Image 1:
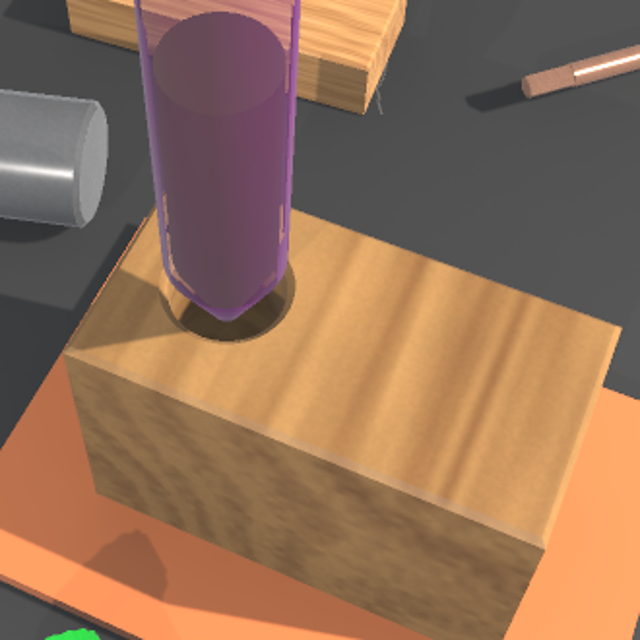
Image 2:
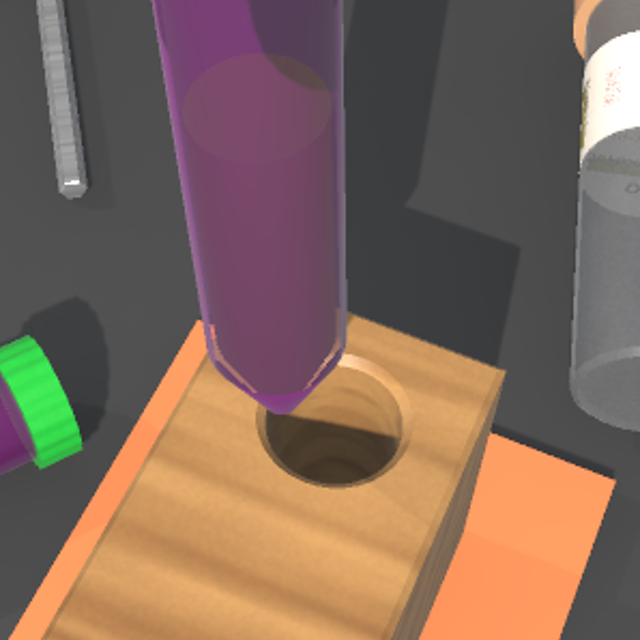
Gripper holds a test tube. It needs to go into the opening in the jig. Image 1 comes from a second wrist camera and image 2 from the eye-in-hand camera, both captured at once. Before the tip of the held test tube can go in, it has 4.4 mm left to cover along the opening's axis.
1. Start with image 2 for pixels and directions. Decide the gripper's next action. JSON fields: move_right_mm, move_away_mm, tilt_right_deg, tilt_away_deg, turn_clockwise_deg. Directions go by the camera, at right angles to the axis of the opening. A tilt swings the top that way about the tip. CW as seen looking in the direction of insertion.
{"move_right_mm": 6.6, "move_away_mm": 0.5, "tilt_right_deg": 3, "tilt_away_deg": 1, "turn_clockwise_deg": 0}
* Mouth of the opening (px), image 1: (227, 285)
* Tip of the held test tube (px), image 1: (226, 308)
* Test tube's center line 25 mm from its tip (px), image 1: (223, 208)
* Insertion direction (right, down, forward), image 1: [0.00, 0.57, 0.82]
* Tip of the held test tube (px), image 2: (281, 400)
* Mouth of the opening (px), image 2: (334, 418)
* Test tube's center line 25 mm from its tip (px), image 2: (271, 280)
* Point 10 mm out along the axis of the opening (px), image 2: (338, 375)
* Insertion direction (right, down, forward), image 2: [-0.01, 0.58, 0.82]
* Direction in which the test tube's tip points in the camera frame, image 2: [0.05, 0.57, 0.82]
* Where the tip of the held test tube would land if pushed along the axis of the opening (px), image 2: (281, 418)
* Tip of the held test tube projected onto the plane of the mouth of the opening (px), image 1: (227, 324)
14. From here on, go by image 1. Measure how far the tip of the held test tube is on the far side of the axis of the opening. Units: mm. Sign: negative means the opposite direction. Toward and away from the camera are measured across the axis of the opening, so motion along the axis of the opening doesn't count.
-6.7
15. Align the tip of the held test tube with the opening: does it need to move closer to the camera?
No
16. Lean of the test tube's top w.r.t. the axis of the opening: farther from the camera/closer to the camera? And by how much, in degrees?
3° closer
